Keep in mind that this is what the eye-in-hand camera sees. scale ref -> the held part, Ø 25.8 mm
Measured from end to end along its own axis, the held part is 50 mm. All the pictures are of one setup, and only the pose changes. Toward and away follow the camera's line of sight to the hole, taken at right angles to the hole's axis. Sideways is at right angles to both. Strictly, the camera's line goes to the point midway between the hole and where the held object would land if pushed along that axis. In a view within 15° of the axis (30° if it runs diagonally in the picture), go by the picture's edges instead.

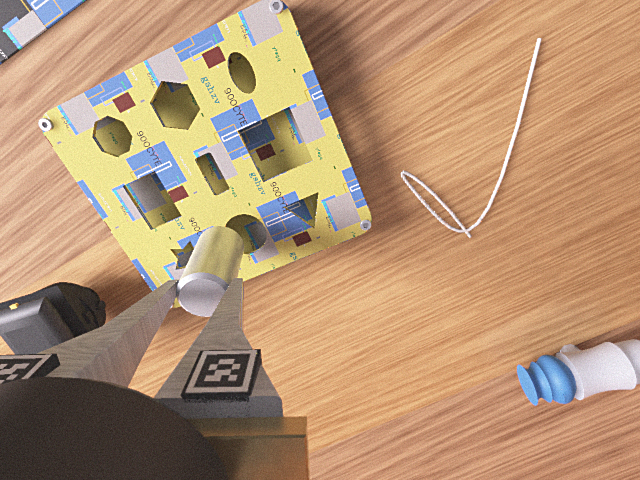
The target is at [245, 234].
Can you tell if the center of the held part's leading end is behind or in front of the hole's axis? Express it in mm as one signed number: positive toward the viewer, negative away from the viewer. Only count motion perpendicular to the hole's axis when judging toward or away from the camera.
-7
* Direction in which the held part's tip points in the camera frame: [-0.06, -0.48, 0.87]

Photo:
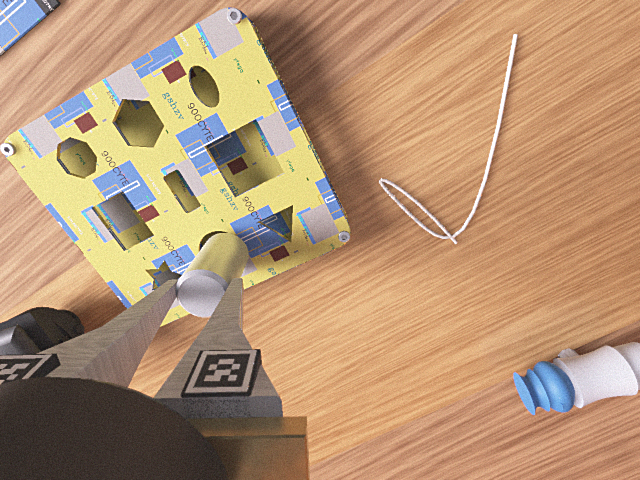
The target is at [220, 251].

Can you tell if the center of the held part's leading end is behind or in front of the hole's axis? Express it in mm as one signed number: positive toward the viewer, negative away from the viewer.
+2
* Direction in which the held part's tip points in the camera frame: [0.00, -0.37, 0.93]

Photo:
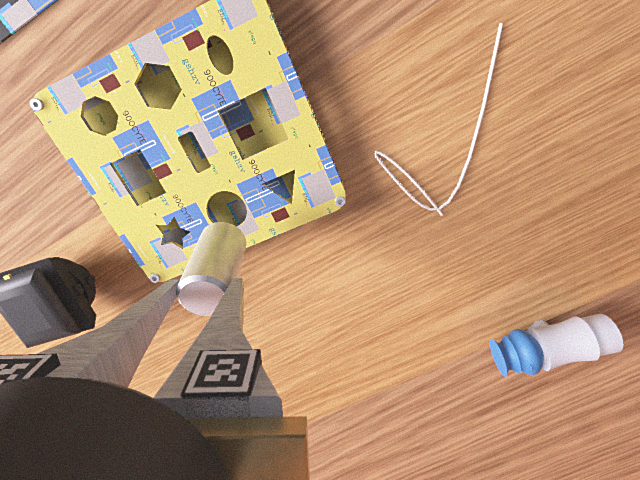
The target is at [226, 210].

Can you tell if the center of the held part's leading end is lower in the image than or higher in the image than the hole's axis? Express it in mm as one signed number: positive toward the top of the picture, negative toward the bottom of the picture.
-8
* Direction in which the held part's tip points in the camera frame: [-0.02, -0.55, 0.83]

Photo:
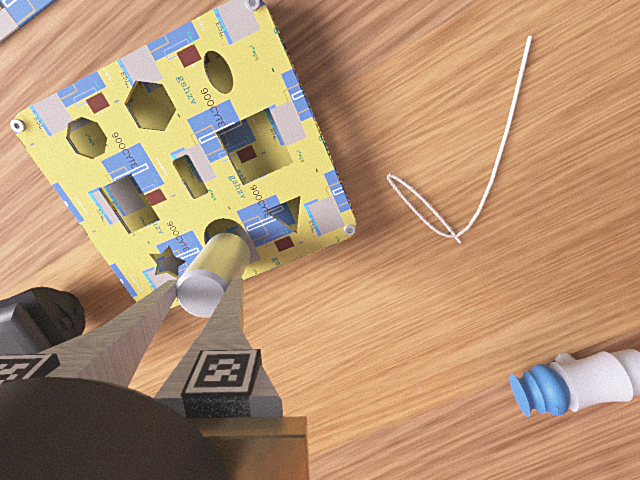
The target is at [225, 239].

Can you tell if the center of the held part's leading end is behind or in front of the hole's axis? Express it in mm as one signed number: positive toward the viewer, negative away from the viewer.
-4
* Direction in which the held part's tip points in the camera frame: [0.02, -0.37, 0.93]

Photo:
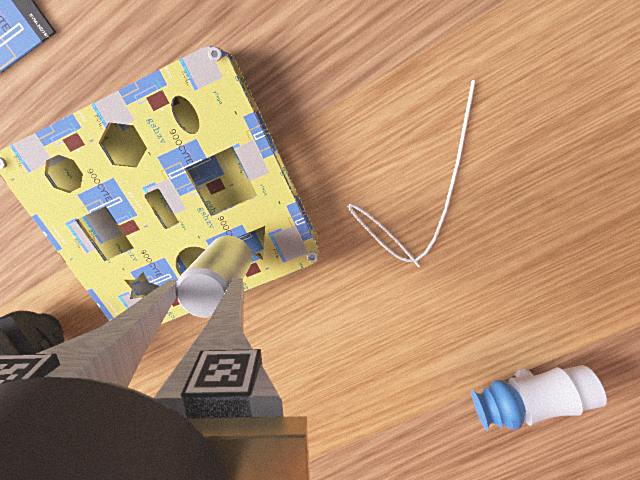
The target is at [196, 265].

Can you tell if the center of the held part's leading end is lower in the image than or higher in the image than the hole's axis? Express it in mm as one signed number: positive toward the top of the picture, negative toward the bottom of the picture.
+12
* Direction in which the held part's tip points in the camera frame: [0.04, -0.33, 0.94]

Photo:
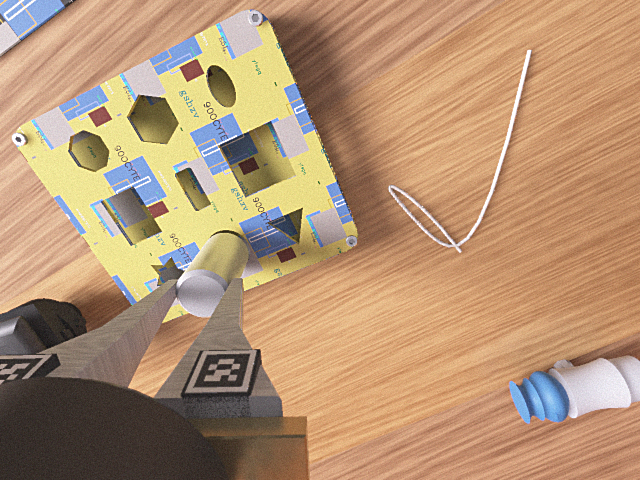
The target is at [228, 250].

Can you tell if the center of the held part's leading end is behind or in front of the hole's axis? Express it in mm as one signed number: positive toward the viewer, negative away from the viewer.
0
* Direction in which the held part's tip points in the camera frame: [0.00, -0.37, 0.93]

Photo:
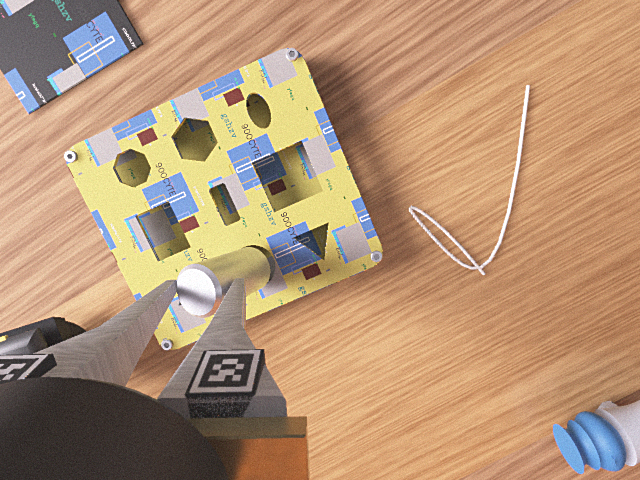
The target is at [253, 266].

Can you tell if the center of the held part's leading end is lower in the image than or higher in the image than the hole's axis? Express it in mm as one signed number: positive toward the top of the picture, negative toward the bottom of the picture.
0
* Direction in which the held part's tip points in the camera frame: [0.35, -0.14, 0.92]

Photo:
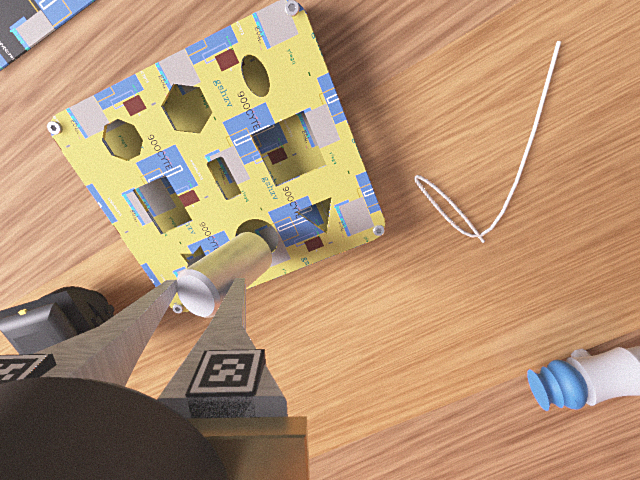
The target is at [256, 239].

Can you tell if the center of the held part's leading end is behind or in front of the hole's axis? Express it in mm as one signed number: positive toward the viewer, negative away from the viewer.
-3
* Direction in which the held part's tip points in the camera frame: [0.40, -0.38, 0.83]
